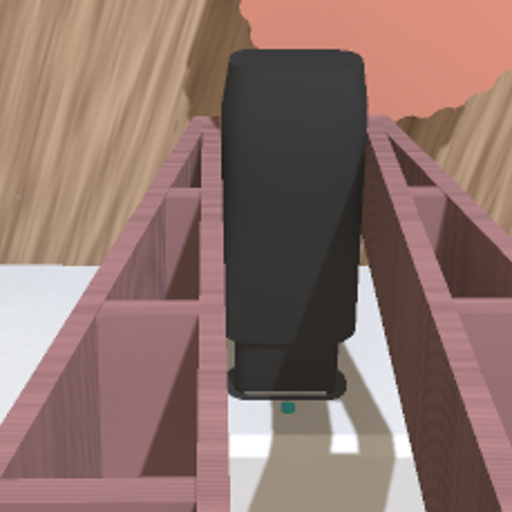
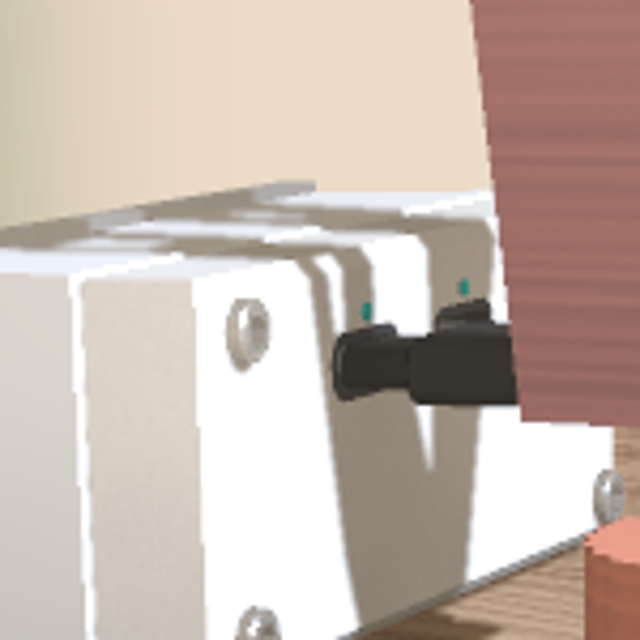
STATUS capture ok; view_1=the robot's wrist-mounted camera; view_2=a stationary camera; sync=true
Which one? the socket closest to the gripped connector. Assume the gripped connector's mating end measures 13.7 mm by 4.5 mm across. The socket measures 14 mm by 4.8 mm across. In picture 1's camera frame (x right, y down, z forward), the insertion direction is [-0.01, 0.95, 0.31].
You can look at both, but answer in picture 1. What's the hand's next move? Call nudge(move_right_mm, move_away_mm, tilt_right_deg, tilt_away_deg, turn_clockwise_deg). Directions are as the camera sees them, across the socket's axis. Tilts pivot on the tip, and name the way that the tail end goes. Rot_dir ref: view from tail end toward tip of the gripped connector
nudge(0.0, 0.0, 0, 0, 0)
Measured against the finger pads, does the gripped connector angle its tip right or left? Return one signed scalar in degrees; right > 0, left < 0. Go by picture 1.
-1
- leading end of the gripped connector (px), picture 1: (285, 381)
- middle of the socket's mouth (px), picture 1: (285, 382)
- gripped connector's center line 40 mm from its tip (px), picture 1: (294, 108)
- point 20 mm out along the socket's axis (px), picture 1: (289, 251)
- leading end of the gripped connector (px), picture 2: (368, 361)
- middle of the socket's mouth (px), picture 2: (366, 361)
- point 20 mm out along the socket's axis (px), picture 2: (543, 365)
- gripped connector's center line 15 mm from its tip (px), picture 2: (499, 364)
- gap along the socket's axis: 0 mm
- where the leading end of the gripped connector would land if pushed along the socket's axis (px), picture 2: (366, 361)
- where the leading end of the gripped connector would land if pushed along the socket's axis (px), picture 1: (285, 382)
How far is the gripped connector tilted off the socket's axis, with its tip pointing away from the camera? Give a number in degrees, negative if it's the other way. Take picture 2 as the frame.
0
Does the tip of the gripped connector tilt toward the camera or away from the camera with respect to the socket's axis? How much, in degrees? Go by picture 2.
0 deg
